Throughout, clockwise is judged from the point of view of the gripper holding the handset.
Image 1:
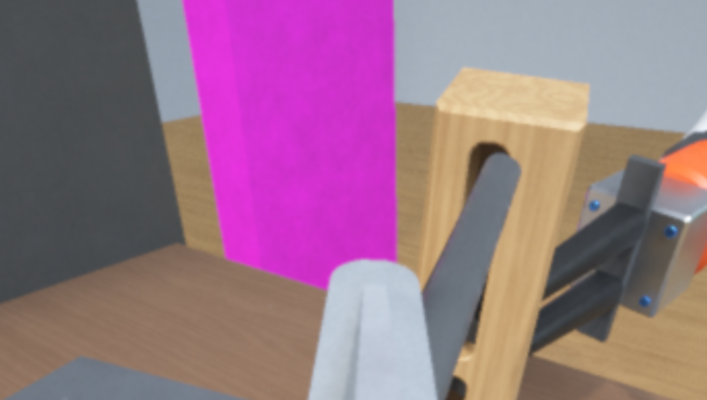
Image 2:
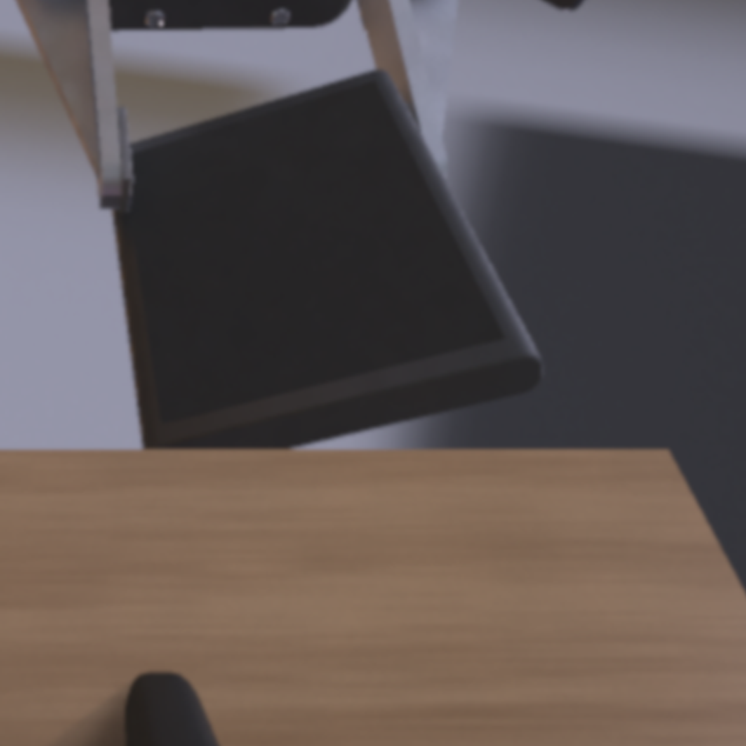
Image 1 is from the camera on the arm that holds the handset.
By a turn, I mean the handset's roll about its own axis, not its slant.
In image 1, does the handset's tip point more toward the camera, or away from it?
Away

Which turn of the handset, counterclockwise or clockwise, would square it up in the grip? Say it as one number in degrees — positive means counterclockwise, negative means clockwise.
+17.6
